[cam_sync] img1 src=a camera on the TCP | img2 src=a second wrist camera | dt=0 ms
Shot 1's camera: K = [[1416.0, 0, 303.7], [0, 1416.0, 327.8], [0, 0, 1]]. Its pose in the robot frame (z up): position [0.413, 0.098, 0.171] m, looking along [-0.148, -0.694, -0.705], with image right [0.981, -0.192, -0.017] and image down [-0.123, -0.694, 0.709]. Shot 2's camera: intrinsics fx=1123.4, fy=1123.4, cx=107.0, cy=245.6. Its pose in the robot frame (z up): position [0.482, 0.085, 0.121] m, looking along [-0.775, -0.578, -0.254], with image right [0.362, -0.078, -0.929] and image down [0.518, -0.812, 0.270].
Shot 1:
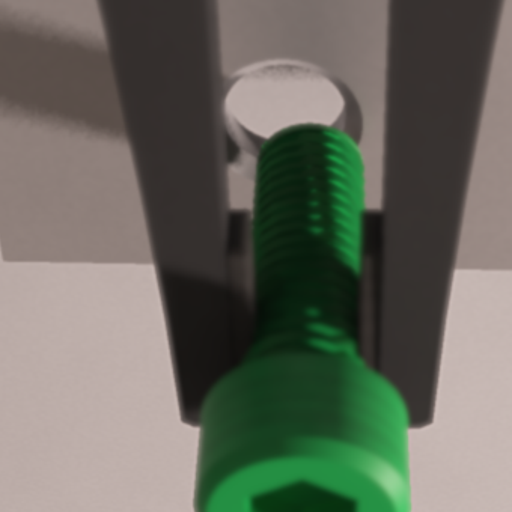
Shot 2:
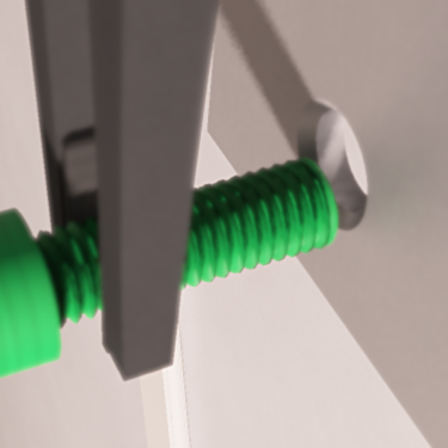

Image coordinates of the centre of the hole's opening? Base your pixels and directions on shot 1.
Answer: (284, 125)

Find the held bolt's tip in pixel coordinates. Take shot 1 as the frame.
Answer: (309, 163)

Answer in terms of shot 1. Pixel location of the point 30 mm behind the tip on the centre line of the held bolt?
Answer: (304, 412)

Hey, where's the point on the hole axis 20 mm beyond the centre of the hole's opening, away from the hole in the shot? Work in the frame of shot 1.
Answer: (277, 275)

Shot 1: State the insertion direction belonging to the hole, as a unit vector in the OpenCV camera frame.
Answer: [0.02, -0.71, 0.70]

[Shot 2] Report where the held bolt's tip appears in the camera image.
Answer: (315, 201)

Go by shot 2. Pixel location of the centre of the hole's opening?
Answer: (330, 165)

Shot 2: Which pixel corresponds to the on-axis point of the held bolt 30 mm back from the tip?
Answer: (45, 280)

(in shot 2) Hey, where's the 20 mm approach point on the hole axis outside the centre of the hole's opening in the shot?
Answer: (156, 214)

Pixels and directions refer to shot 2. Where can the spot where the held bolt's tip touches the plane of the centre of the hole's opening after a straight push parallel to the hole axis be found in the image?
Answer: (339, 194)

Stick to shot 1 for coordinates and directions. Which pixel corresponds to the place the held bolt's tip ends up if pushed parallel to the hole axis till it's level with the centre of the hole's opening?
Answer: (310, 144)

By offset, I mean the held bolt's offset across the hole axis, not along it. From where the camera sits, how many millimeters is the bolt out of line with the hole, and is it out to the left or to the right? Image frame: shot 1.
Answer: 2 mm, to the right

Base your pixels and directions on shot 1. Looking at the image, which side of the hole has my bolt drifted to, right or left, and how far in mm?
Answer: Right, 2 mm

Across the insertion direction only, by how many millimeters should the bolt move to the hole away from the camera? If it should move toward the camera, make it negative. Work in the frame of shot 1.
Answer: -2 mm

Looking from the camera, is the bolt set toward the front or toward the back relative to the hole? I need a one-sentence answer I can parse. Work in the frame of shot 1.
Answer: It is set toward the back.

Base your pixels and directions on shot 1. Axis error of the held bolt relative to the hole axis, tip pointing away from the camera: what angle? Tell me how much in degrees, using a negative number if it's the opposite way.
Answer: 0
